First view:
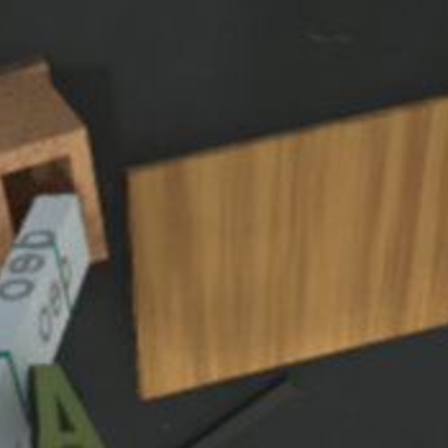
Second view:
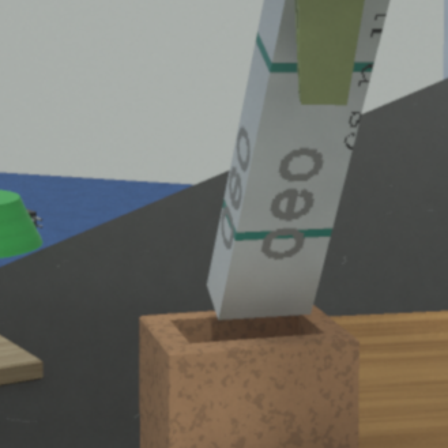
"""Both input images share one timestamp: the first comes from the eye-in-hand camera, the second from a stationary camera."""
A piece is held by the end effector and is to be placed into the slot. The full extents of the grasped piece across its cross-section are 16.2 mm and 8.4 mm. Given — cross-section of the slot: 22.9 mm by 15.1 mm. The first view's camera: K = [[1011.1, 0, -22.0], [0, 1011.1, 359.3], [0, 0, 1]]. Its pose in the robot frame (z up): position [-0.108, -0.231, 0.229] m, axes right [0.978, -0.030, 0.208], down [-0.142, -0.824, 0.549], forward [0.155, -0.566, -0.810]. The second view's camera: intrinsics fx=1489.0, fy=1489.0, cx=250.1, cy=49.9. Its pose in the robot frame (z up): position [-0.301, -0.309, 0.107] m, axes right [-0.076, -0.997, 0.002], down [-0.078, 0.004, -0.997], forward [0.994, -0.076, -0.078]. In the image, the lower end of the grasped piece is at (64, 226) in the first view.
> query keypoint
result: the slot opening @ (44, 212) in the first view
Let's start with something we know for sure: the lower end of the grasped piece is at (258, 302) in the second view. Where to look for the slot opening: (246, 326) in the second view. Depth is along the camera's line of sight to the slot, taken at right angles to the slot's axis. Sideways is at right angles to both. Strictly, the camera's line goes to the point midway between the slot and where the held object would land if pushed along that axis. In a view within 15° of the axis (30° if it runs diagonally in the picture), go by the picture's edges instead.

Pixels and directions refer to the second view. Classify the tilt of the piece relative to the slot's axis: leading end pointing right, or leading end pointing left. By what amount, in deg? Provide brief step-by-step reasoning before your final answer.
Leading end at (258, 302)
30 mm back along its center line: (289, 163)
If it were straight, that would be at (258, 126)
The difference has a component of 29.8 px right
At about 6.11 px/mm, that's 29.8 / 6.11 = 4.9 mm
Its back end leans asin(4.9 / 30) = 9° that way, so its leading end points left
Answer: Left, 9°

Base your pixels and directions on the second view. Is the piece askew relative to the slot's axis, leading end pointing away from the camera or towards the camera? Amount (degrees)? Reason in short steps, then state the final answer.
If it were straight, the piece would be seen about 76° from end-on
It's seen about 48° from end-on
Its back end leans 76 - 48 = 28° towards the camera, so its leading end points away from the camera
Answer: Away, 28°

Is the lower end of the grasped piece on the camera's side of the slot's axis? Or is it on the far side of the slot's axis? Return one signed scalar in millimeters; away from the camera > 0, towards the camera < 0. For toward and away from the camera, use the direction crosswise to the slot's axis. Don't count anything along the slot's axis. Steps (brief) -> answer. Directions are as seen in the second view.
The second view: leading end at (258, 302), slot at (246, 326)
The first view: leading end at (64, 226), slot at (44, 212)
Let g be the gap along the axis, d the offset away from the second view's camera, and s the offset to the right in the second view
s ≈ 2.0 mm
In the second view it looks 4.1 mm out along the axis: 0.97 g + 0.26 d = 4.1
In the first view it looks 2.0 mm across the axis (right is positive): 0.84 d - 0.54 s = 2.0
Solving: g = 3.2 mm, d = 3.7 mm
Answer: 3.7

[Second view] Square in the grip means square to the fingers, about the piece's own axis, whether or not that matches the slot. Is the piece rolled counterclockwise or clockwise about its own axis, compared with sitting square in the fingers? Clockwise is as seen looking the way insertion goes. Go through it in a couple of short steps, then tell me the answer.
Across its leading end, its midline runs from (215, 304) to (299, 299)
Square in the fingers, that would run from (214, 296) to (301, 307)
So it's rolled about 15° counterclockwise
Answer: Counterclockwise
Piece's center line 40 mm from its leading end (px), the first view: (14, 347)
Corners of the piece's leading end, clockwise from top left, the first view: (41, 197), (74, 195), (87, 255), (55, 256)
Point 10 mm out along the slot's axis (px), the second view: (246, 267)
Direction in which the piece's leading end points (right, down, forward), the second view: [-0.16, 0.82, 0.54]
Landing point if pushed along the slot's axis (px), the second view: (258, 321)
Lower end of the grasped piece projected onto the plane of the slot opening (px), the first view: (60, 220)
